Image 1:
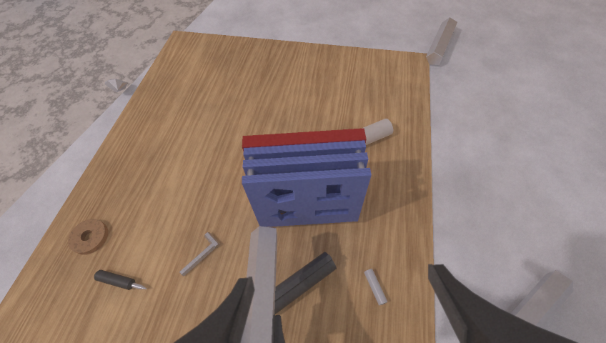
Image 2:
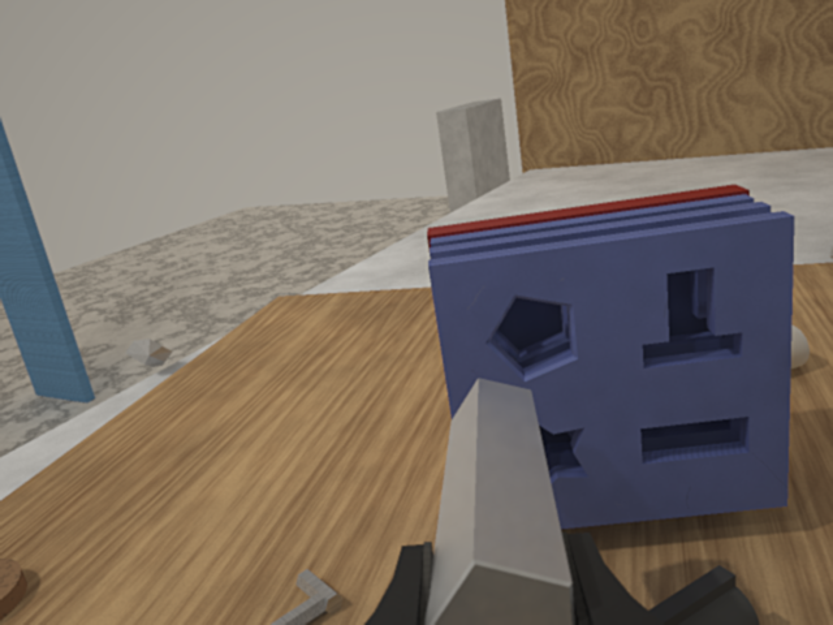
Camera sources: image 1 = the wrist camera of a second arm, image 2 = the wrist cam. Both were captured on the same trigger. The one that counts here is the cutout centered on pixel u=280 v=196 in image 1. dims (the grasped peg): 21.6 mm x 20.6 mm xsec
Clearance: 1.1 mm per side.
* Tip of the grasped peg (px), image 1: [265, 232]
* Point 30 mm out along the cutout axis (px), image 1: [281, 231]
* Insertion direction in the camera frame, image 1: [-0.05, -0.85, 0.52]
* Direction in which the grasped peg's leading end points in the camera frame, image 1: [-0.02, -0.77, 0.63]
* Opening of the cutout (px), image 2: [534, 337]
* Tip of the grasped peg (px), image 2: [496, 417]
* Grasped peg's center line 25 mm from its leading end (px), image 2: [498, 457]
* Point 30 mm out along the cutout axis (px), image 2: [549, 382]
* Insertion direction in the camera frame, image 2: [0.04, -0.34, 0.94]
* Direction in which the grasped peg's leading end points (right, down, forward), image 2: [0.09, -0.20, 0.97]
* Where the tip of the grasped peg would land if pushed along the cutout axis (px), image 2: [490, 374]
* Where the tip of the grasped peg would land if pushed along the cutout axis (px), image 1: [265, 202]
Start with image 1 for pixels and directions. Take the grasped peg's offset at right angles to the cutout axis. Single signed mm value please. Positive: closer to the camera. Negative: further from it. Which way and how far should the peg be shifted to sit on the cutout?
11.1
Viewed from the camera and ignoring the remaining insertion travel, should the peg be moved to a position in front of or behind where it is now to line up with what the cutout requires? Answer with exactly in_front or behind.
in_front
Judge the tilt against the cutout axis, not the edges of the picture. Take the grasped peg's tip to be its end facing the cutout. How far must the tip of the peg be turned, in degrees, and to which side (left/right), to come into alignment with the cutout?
3 degrees, left
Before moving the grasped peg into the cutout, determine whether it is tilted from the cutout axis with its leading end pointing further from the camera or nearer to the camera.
Further
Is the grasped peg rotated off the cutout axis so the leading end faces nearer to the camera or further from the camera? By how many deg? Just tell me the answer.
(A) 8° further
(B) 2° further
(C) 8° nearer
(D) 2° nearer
A
